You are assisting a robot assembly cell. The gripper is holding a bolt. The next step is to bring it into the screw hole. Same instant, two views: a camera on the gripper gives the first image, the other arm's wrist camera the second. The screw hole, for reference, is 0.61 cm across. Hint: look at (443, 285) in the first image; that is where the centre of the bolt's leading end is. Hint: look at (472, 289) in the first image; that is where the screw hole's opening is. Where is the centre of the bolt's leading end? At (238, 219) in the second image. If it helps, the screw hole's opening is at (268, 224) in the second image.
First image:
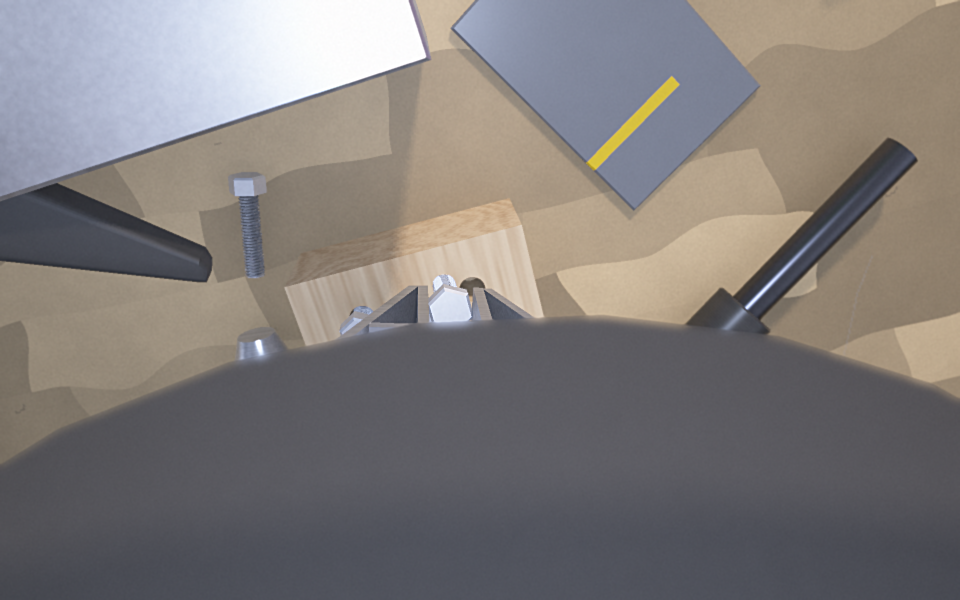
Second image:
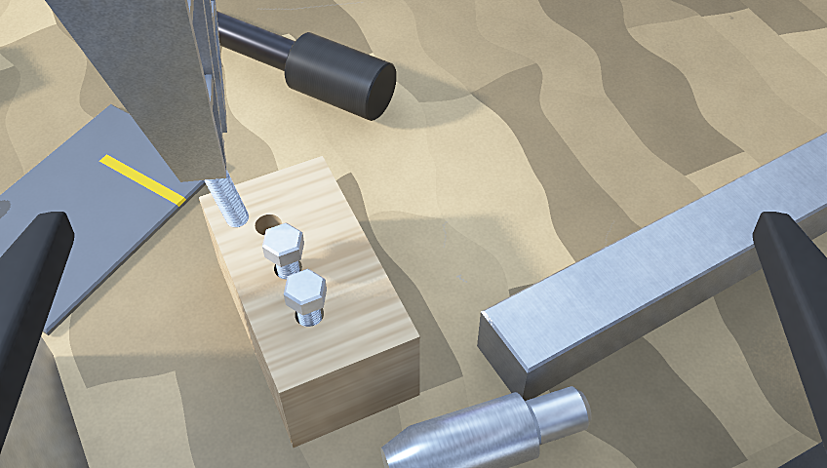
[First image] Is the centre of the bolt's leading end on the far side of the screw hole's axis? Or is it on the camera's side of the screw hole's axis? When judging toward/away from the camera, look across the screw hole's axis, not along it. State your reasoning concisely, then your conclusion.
The first image: leading end at (443, 285), screw hole at (472, 289)
The second image: leading end at (238, 219), screw hole at (268, 224)
Let g be the gap along the axis, d the offset away from the first image's camera, and s the offset to the right in the first image
s ≈ -6.2 mm
In the first image it looks -2.0 mm out along the axis: 0.35 g + 0.94 d + 0.05 s = -2.0
In the second image it looks 2.5 mm out along the axis: 0.63 g + 0.03 d + 0.78 s = 2.5
Solving: g = 11.9 mm, d = -6.2 mm
Answer: Camera's side
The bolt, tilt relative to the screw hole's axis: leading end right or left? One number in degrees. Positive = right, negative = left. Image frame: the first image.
-2
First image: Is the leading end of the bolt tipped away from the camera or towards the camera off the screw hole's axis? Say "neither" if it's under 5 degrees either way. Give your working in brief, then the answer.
Leading end at (443, 285)
20 mm back along its center line: (448, 304)
If it were straight, that would be at (446, 320)
The difference has a component of 14.8 px towards the camera
At about 4.89 px/mm, that's 14.8 / 4.89 = 3.0 mm
Its tail end leans asin(3.0 / 20) = 9° that way, so its leading end points away from the camera
Answer: Away
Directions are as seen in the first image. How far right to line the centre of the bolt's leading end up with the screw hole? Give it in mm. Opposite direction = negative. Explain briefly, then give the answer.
Leading end at (443, 285), screw hole at (472, 289)
Gap along the axis ≈ 11.8 mm
Pushed straight in, it lands at (442, 267)
Its miss has a component of 26.7 px left
Scale that way ≈ 4.34 px/mm
Offset = 26.7 / 4.34 = 6.2 mm
Answer: 6.2
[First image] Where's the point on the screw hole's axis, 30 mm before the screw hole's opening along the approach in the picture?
(481, 341)
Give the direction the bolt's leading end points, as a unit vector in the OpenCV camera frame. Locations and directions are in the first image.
[-0.09, -0.20, 0.97]
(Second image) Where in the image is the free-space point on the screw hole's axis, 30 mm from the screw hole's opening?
(248, 132)
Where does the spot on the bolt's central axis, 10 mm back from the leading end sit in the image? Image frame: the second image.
(222, 189)
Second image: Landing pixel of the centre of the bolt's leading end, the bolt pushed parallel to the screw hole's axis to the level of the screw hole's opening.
(246, 252)
